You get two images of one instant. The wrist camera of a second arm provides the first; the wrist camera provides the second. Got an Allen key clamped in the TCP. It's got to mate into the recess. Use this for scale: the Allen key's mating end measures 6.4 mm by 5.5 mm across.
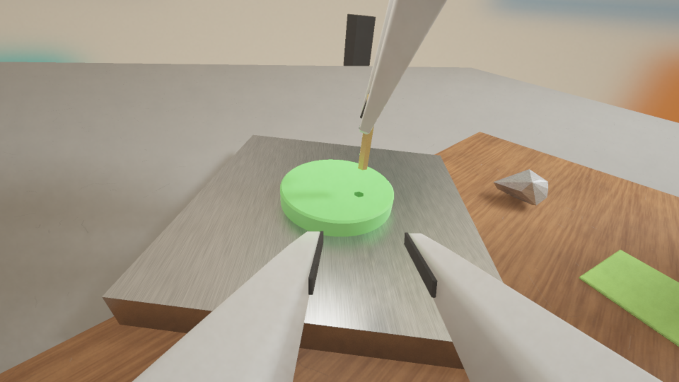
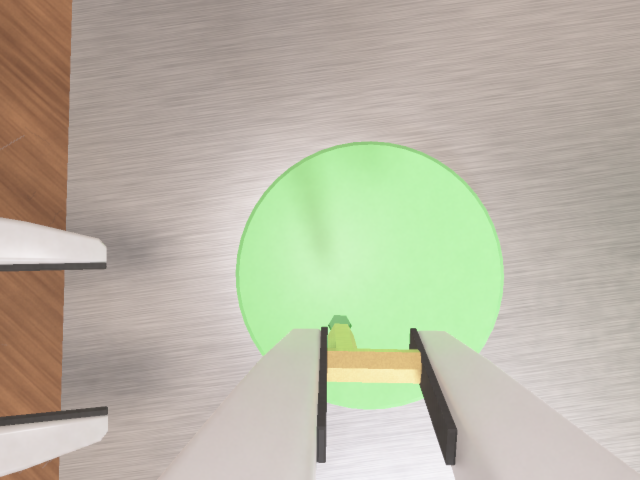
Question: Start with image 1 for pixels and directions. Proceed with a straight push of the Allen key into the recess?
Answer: Yes. It's lined up and straight, so push it straight in.
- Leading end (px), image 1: (362, 168)
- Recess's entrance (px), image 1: (358, 194)
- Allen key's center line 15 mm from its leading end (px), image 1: (365, 145)
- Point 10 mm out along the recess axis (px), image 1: (360, 181)
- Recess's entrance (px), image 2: (339, 325)
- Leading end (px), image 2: (340, 334)
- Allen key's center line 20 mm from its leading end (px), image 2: (342, 347)
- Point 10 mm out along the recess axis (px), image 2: (340, 330)
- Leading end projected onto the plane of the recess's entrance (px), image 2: (339, 325)
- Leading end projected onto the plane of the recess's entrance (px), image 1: (358, 194)
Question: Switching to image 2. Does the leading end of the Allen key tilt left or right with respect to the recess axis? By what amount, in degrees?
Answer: 0°
